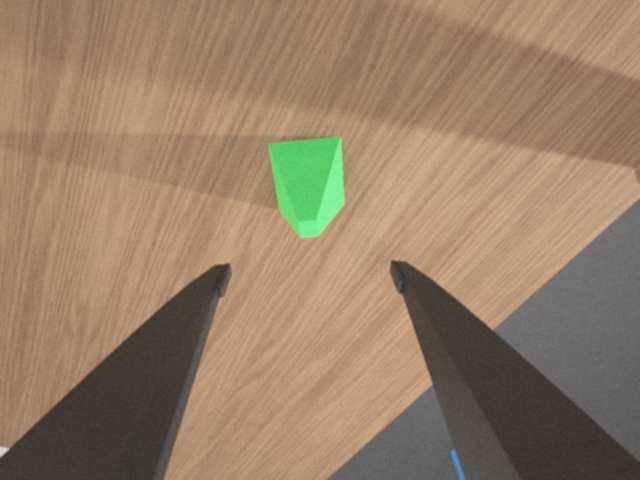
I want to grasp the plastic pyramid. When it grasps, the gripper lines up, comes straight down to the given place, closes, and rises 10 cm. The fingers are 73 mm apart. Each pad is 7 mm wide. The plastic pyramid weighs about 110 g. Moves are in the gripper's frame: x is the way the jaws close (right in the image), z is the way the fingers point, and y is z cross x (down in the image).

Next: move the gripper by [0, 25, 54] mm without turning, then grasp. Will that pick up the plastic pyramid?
No.
